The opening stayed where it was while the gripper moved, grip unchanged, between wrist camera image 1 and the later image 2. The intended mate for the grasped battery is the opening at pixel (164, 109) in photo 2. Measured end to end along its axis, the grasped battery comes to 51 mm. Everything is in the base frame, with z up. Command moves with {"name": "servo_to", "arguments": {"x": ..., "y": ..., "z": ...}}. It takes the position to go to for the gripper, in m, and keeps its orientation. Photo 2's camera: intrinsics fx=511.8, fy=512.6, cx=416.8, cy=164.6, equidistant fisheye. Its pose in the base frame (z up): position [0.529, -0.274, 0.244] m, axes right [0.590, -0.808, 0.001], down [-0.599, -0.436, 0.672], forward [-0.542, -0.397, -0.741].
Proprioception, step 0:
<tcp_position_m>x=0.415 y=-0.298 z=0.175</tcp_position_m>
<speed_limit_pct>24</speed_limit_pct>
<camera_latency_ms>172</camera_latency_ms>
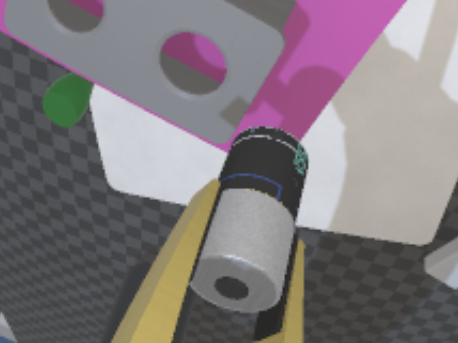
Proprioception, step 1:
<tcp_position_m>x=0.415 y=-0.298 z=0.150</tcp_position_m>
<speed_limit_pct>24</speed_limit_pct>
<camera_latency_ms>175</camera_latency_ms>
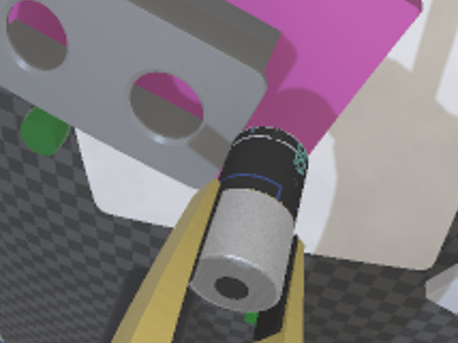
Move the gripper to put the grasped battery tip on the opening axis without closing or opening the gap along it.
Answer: {"name": "servo_to", "arguments": {"x": 0.410, "y": -0.260, "z": 0.150}}
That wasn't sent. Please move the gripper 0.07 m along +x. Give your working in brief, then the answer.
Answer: Now at x=0.415 y=-0.298 z=0.150
Move by x=0.070 y=0.000 z=0.000
x: 0.415 + 0.070 = 0.485
y: -0.298 + 0.000 = -0.298
z: 0.150 + 0.000 = 0.150
So: {"name": "servo_to", "arguments": {"x": 0.485, "y": -0.298, "z": 0.150}}
